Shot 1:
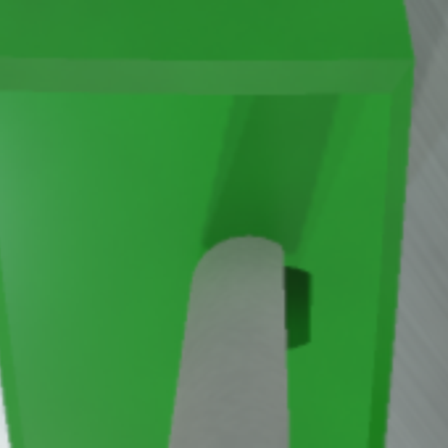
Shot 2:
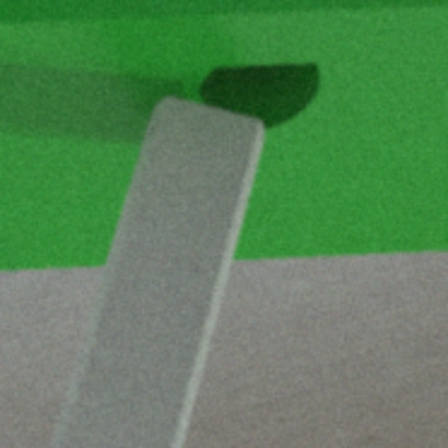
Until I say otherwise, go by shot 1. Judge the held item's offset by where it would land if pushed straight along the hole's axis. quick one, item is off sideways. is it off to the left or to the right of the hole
to the left

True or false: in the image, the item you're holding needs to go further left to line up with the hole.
False

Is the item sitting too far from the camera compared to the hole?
No

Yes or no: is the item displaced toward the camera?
Yes

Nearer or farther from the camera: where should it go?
farther

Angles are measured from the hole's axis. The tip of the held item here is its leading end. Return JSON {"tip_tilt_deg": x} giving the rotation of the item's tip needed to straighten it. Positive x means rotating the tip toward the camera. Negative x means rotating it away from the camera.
{"tip_tilt_deg": 21}

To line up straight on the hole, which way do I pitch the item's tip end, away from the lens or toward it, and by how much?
Toward the lens, 21°

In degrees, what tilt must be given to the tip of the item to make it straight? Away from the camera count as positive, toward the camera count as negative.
-21°
